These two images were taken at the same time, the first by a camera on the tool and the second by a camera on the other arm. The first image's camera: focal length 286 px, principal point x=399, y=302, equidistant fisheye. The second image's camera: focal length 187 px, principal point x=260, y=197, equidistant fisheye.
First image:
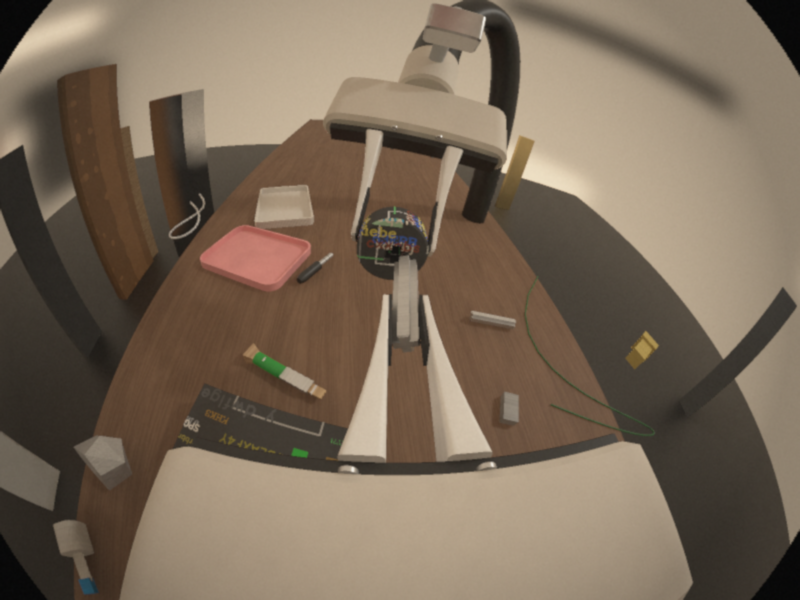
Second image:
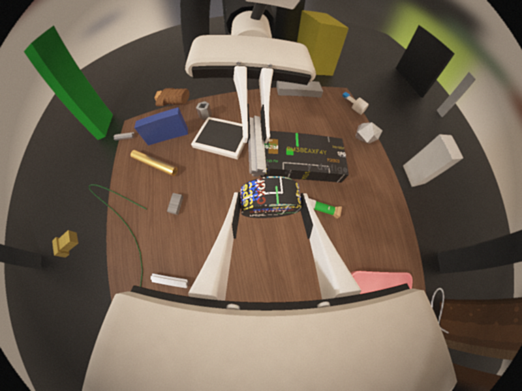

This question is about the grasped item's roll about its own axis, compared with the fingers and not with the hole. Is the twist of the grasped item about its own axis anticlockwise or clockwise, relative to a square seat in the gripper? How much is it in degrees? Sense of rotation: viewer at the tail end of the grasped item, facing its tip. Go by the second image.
13° anticlockwise
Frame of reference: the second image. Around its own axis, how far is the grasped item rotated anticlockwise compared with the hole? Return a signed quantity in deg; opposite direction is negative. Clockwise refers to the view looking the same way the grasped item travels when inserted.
19
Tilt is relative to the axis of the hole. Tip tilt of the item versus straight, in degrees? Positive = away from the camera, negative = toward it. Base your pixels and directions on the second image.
-3°
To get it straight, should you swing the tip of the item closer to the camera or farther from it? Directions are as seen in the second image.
farther
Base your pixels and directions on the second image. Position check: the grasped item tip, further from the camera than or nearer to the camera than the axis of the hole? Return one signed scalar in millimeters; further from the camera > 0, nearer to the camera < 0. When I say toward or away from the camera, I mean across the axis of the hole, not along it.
-3.1
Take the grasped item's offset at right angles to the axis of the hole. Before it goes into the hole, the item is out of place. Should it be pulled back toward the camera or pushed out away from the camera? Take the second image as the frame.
Pushed out
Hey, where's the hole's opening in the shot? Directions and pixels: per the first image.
x=395, y=255
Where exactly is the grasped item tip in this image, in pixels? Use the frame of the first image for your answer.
x=405, y=263
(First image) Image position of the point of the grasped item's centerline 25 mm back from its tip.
x=405, y=292
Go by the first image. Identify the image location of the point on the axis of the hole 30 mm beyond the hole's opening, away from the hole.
x=395, y=284
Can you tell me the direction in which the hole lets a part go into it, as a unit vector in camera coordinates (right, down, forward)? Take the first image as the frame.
[0.00, -0.66, 0.75]
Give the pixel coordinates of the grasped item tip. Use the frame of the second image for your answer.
x=257, y=173
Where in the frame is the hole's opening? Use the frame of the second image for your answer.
x=266, y=188
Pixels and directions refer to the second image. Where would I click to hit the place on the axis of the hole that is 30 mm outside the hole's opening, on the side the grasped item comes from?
x=263, y=155
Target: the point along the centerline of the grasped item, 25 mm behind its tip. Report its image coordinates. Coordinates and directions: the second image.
x=256, y=148
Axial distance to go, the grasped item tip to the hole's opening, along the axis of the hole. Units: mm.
12.1 mm
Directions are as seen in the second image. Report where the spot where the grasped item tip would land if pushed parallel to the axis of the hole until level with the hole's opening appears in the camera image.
x=258, y=187
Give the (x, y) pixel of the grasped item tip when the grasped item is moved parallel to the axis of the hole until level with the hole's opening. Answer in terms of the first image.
x=405, y=253
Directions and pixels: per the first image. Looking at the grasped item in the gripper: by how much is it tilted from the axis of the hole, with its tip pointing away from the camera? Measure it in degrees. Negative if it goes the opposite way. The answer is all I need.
-3
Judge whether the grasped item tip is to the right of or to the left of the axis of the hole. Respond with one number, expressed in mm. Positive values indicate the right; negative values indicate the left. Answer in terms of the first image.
6.1
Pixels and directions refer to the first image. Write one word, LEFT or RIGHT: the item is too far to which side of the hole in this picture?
RIGHT
